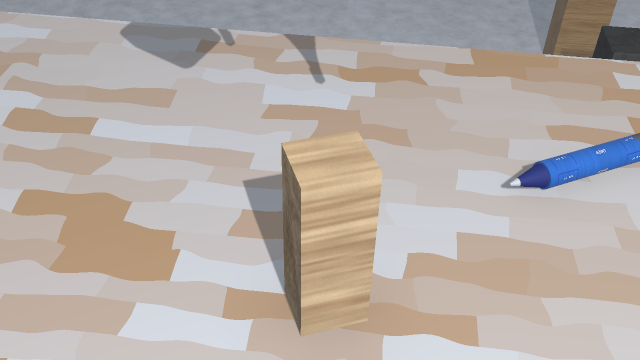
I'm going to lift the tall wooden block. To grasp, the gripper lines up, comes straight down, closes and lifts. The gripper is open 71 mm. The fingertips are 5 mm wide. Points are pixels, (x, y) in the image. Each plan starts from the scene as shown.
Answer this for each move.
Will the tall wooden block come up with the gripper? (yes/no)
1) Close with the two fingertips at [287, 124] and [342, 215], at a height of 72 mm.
no
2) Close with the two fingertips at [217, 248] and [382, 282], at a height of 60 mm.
no
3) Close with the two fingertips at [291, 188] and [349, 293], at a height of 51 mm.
yes
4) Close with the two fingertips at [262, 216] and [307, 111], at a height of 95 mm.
no
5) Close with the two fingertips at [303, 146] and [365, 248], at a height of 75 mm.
yes
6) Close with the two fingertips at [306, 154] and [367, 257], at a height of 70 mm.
yes
